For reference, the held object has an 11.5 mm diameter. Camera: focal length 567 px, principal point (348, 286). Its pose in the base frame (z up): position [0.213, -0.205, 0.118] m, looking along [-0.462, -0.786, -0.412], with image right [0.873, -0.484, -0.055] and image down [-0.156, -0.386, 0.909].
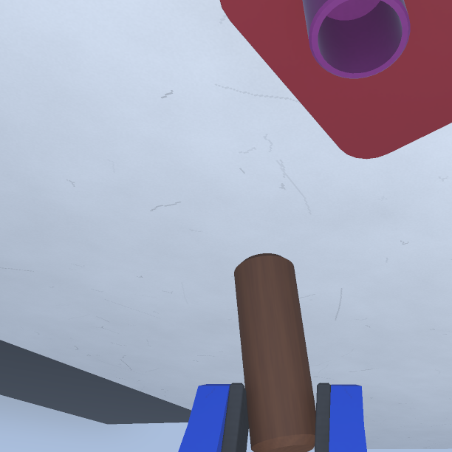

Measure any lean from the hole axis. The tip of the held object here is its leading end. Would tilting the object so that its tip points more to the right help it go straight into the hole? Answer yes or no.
yes

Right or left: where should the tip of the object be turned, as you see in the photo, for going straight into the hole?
right

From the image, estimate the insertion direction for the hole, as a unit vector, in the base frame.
[-0.22, 0.00, -0.98]

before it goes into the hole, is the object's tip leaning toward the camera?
yes

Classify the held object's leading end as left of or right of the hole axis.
left

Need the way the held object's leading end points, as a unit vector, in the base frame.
[-0.22, 0.08, -0.97]

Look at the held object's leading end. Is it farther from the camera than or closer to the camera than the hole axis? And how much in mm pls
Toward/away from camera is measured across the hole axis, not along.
farther, 32.7 mm

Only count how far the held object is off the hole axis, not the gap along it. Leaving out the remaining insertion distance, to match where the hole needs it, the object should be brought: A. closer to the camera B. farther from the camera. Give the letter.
A

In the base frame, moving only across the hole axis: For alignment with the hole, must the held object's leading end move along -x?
no

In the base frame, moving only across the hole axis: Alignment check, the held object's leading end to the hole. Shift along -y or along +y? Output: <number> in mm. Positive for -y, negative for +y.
-18.8
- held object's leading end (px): (263, 265)
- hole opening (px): (360, 37)
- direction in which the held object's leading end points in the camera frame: [-0.17, -0.88, 0.44]
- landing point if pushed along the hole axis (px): (257, 186)
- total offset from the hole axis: 39.5 mm
